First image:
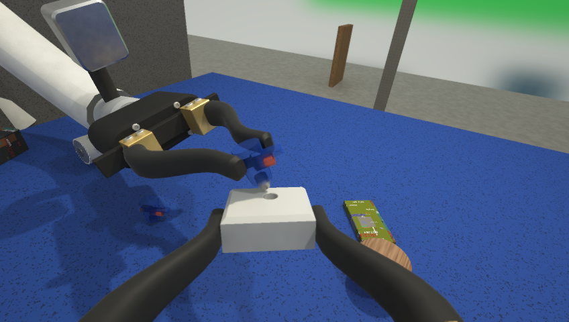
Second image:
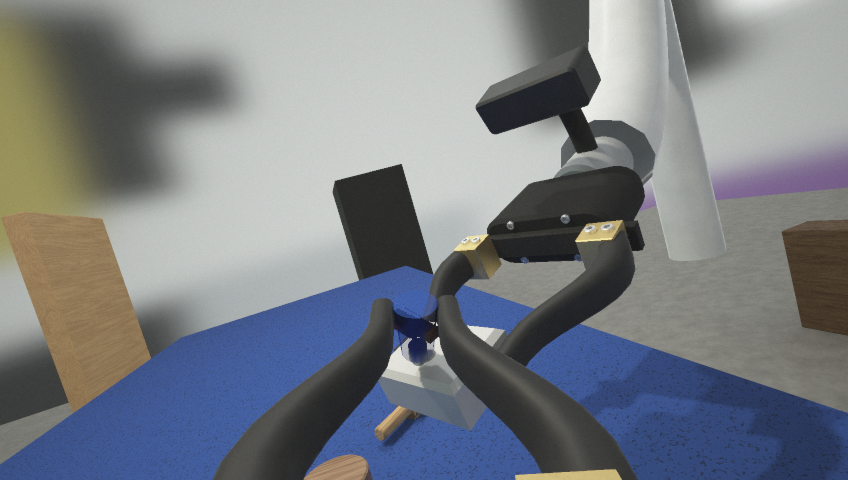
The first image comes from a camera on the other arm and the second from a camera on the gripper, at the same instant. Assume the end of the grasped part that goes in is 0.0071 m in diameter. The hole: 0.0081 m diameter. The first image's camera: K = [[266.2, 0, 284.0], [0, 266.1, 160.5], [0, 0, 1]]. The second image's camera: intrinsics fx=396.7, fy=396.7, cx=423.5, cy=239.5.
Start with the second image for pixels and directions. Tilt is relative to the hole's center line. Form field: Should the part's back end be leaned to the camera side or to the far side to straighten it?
The back end should be leaned 16° to the far side.

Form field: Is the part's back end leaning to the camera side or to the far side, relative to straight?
The back end leans 16° to the camera side.

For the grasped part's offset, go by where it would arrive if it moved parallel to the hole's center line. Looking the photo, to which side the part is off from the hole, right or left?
Left

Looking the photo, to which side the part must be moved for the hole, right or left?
Right

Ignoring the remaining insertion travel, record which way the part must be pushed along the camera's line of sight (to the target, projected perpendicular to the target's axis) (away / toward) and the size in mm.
Away, 5.0 mm

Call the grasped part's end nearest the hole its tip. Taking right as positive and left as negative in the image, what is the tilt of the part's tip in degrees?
-17°
